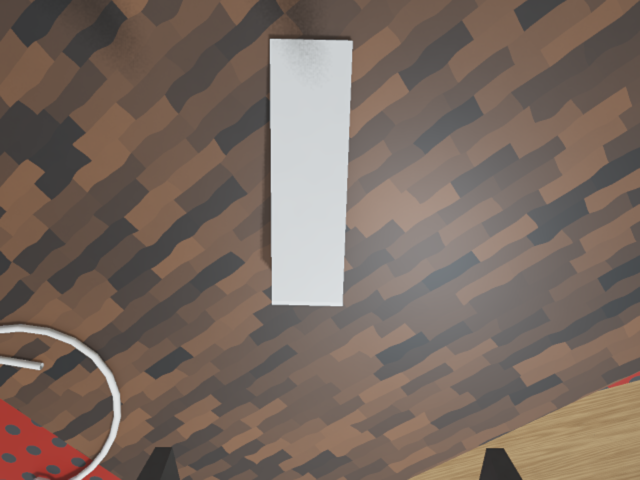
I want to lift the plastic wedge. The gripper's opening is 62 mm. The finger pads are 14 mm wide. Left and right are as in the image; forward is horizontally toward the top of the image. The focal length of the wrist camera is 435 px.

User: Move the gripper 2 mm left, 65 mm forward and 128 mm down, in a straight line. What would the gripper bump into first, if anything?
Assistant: Nothing
